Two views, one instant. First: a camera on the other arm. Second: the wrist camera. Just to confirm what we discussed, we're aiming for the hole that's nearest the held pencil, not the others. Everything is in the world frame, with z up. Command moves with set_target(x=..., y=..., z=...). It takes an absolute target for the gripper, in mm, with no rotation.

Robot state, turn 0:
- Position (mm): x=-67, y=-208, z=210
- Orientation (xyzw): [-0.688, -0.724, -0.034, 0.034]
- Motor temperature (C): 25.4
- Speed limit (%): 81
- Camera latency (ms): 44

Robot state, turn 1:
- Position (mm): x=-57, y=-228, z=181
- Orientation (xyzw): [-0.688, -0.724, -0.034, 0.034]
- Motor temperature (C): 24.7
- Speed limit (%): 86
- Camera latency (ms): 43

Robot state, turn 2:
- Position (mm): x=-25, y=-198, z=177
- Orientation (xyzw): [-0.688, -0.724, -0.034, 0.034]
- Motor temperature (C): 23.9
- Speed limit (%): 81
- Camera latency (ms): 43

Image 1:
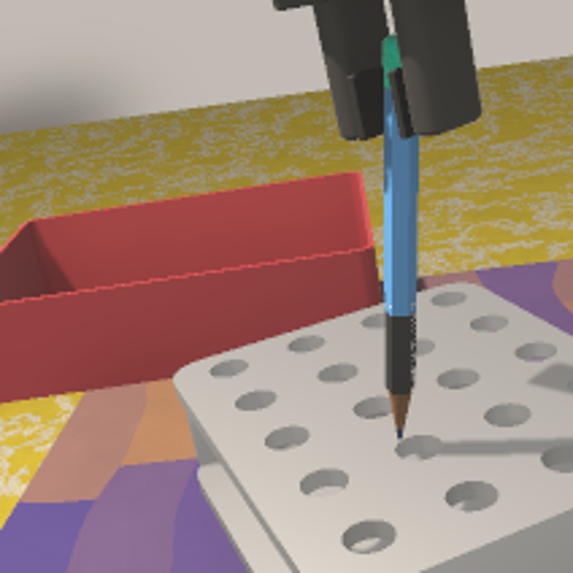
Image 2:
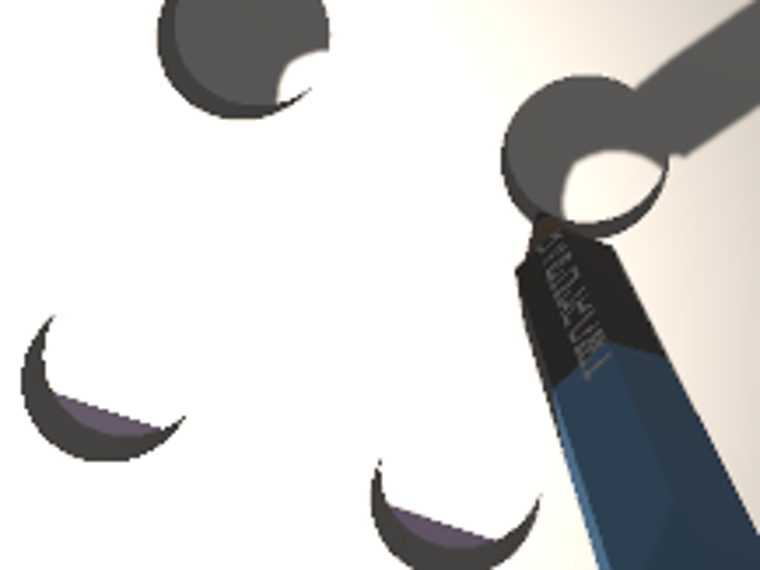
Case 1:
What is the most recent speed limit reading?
81%
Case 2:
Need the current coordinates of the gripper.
x=-25, y=-198, z=177
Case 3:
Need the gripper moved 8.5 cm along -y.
set_target(x=-25, y=-283, z=177)
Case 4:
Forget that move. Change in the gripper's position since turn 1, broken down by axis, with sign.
x=32, y=30, z=-4
